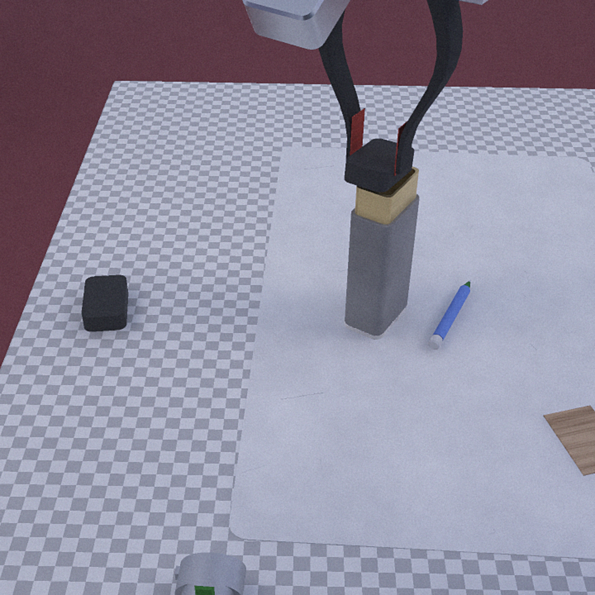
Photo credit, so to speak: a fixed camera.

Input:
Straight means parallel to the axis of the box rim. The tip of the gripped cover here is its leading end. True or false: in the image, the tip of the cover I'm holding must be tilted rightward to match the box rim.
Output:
True
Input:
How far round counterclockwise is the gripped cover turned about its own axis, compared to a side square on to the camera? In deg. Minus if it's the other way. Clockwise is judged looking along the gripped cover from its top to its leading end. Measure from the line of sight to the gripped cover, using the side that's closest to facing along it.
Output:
-22.7
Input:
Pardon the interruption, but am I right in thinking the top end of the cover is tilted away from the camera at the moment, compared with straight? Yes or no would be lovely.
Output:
Yes
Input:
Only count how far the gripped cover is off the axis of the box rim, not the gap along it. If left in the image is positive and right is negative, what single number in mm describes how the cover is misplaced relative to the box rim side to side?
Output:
+6.8 mm
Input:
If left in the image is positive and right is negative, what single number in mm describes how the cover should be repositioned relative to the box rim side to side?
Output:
-6.8 mm
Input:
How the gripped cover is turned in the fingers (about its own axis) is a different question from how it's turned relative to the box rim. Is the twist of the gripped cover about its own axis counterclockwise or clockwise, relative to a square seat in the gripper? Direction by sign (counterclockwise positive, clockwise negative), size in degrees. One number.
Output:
-0.1
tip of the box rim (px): (388, 177)
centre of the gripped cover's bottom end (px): (378, 174)
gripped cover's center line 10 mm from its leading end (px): (380, 160)
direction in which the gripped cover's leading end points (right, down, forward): [-0.06, 0.83, 0.55]
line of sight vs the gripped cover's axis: 64.9 degrees
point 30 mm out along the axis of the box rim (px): (391, 138)
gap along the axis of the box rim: 0.0028 m
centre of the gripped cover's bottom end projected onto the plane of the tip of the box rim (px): (378, 177)
